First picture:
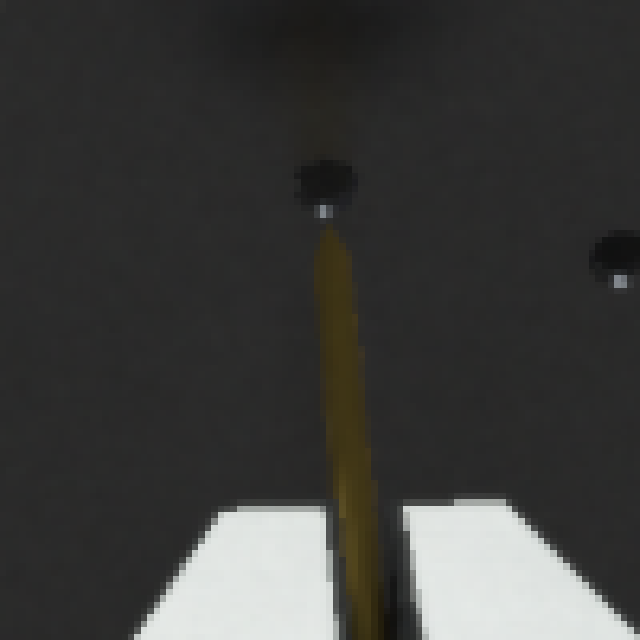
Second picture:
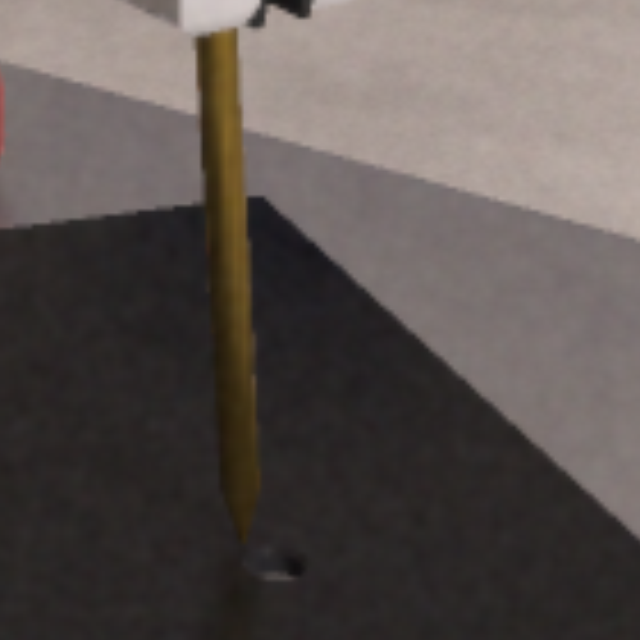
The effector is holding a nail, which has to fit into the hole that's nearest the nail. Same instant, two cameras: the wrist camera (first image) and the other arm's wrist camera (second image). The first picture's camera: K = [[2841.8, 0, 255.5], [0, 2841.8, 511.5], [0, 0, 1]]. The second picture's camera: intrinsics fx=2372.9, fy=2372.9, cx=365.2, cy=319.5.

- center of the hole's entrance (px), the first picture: (325, 186)
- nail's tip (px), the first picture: (328, 227)
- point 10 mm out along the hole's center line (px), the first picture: (332, 267)
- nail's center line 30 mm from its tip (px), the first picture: (357, 551)
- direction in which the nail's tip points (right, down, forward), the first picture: [-0.03, -0.65, 0.76]
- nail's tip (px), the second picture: (243, 542)
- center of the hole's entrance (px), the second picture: (275, 563)
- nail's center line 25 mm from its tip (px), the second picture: (221, 136)
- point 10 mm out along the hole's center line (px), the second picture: (282, 411)
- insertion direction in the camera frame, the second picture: [-0.05, 0.90, 0.42]
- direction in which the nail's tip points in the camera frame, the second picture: [0.03, 0.93, 0.36]
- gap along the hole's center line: 0 mm
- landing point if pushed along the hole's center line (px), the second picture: (243, 544)
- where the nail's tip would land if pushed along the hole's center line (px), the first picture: (328, 226)
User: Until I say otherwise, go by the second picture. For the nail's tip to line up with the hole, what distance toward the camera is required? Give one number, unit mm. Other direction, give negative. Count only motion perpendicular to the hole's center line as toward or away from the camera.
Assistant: 2
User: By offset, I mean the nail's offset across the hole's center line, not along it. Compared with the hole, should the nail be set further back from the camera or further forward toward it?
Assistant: Further forward
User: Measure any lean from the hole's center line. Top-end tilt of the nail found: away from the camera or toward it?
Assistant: The top end is tilted 4° away from the camera.
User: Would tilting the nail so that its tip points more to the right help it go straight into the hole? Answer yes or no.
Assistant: no
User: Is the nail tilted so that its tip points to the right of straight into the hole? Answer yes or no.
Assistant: yes
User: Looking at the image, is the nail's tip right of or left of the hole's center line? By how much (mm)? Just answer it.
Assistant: left, 2 mm
